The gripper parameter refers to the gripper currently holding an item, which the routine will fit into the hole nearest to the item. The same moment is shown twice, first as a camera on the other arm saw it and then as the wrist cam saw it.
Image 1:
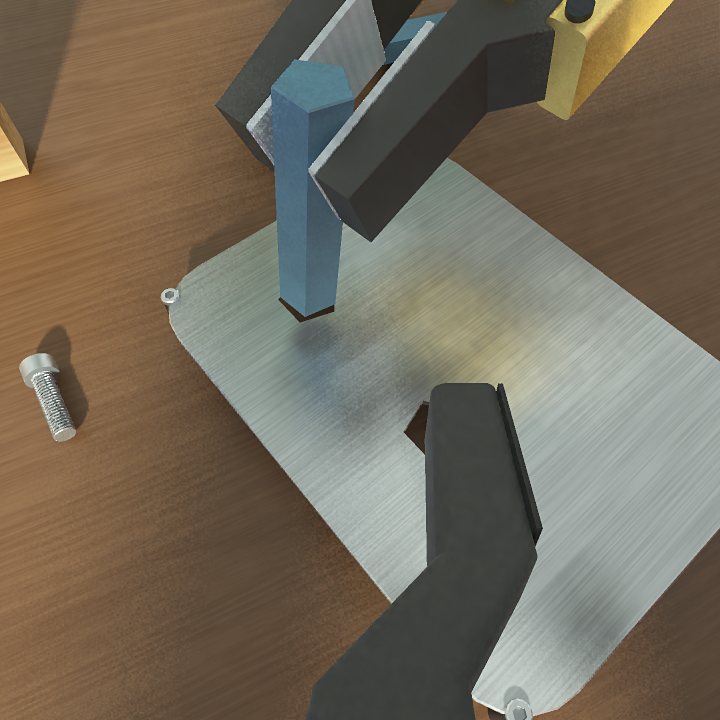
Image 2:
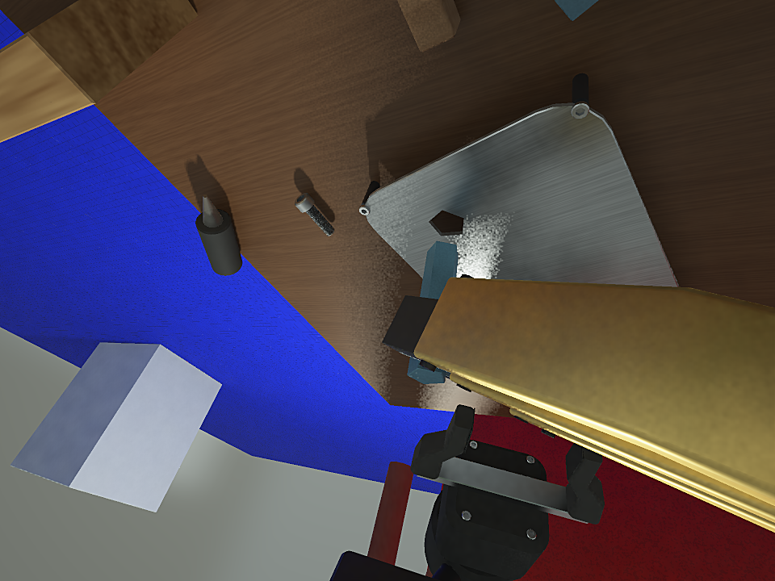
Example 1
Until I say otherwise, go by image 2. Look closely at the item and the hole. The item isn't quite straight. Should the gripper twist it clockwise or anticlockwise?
clockwise
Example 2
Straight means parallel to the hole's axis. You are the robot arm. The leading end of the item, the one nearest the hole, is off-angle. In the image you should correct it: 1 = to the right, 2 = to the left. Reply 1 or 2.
1
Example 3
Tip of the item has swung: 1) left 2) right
1
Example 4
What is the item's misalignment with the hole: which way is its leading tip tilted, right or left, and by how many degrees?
Left, 5 degrees
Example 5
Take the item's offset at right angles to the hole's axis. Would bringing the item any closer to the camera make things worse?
No
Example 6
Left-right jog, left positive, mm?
1.3 mm
